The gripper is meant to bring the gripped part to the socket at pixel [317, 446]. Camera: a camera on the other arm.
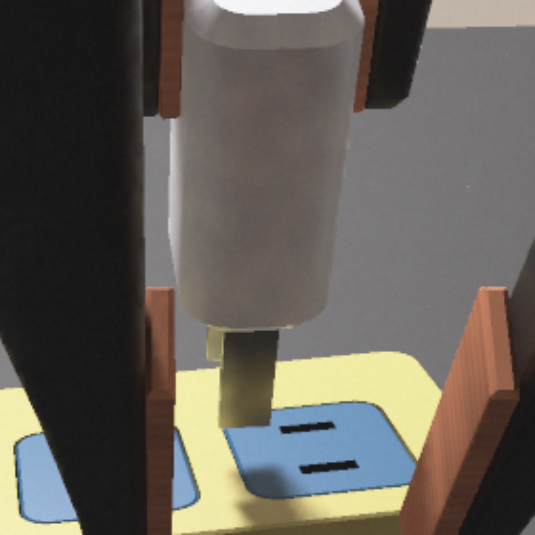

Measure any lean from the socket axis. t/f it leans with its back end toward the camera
true

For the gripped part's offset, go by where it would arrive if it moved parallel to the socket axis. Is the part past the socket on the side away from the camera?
No

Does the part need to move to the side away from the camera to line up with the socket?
Yes

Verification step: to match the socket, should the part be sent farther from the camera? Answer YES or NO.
YES

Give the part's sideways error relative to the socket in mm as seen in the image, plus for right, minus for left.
-10.1 mm

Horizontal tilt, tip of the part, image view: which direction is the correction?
Right

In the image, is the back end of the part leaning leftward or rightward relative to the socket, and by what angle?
Rightward, 5°

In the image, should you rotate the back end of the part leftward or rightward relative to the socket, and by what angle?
Leftward, 5°
